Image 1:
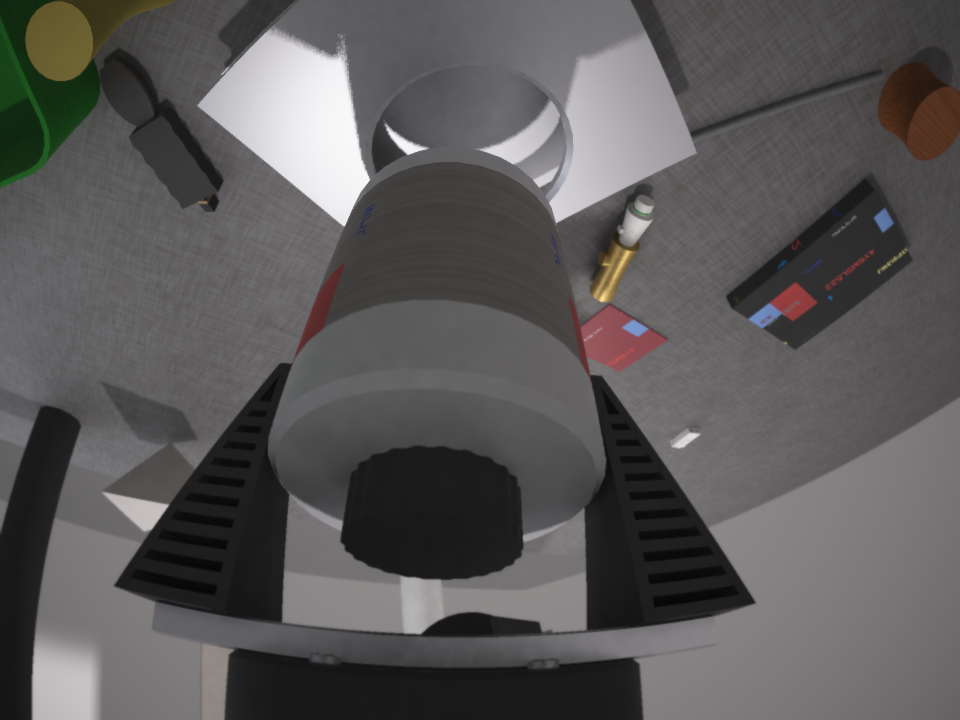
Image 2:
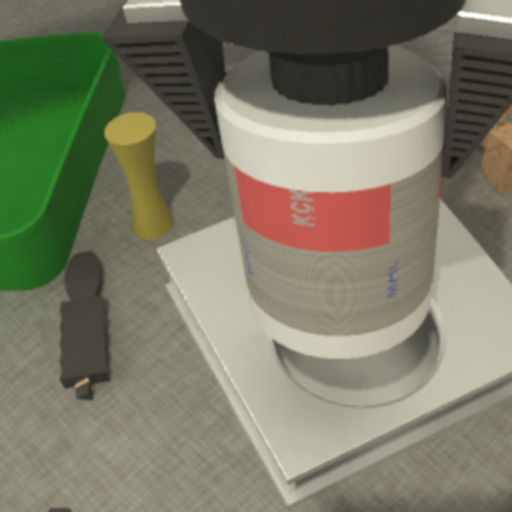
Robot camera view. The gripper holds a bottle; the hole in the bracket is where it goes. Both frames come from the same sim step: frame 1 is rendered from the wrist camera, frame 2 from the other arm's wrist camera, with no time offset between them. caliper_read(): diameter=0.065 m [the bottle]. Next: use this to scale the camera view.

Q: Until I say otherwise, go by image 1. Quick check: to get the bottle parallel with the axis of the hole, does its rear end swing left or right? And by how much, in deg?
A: Right, 5°
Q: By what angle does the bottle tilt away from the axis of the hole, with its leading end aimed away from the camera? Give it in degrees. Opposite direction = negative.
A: 9
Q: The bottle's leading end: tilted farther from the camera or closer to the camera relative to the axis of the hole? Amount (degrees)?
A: Farther, 9°
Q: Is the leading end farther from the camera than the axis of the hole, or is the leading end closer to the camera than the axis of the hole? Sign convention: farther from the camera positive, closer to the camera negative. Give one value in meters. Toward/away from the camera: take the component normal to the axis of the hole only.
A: 0.009
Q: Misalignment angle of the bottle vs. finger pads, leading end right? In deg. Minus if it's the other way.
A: 1
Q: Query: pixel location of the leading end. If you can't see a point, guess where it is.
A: (452, 241)
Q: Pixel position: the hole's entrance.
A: (470, 158)
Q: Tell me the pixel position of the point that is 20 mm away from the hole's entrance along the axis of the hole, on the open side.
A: (475, 190)
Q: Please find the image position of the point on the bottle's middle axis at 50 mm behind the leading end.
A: (443, 355)
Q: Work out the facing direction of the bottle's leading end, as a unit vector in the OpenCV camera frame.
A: [0.00, -0.72, 0.70]
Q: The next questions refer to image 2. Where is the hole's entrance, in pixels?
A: (357, 328)
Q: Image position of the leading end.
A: (340, 294)
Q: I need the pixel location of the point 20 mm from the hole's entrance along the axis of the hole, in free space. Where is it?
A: (361, 299)
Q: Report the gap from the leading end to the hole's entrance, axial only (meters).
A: 0.034 m
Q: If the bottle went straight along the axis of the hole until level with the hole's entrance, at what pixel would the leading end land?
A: (335, 344)
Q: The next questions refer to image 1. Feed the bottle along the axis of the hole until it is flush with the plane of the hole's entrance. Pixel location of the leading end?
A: (447, 181)
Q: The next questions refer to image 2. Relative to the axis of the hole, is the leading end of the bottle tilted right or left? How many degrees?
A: Right, 6°
